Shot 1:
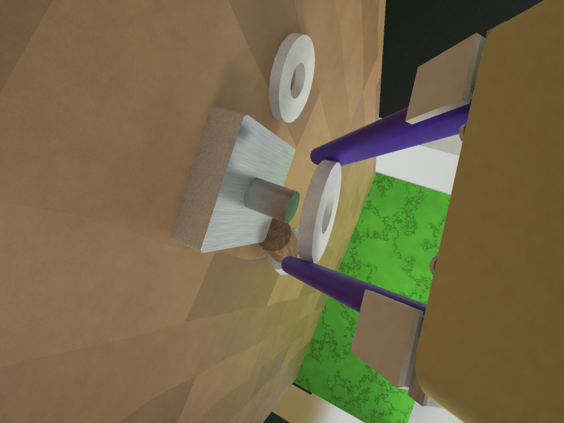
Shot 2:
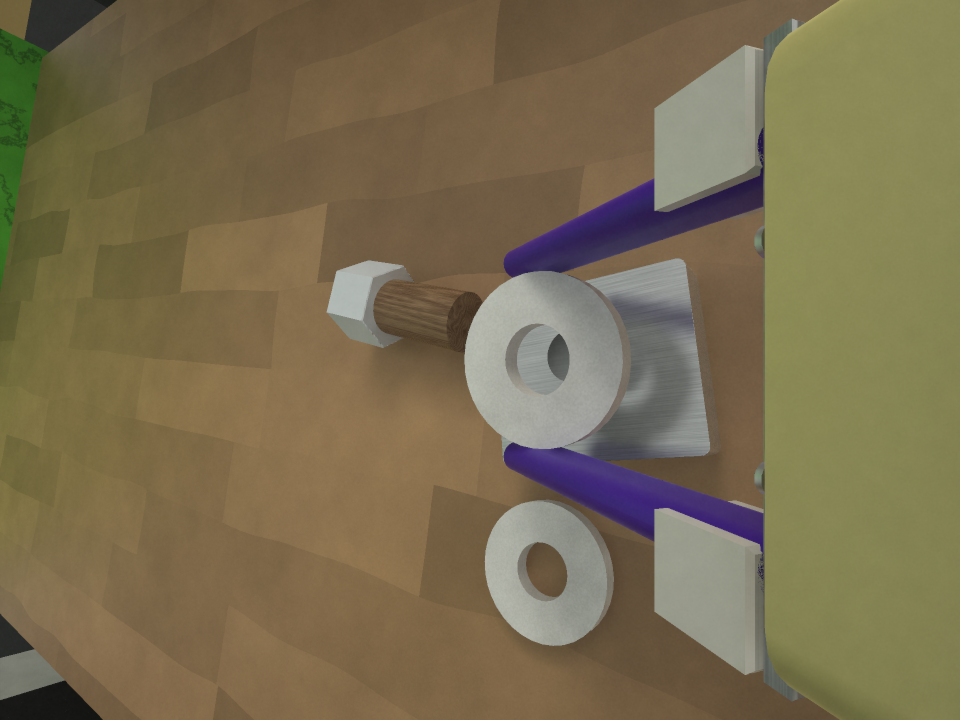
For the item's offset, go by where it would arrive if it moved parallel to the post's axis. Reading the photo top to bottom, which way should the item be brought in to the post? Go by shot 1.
Toward the bottom
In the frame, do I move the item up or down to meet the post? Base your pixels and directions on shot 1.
down
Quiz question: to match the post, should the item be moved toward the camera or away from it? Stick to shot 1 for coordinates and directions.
Toward it
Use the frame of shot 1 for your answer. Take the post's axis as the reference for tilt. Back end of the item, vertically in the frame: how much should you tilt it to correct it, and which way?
7.1°, down
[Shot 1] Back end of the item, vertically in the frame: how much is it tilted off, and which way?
7.1°, up
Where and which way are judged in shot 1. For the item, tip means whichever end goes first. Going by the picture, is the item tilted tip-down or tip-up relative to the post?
tip-down
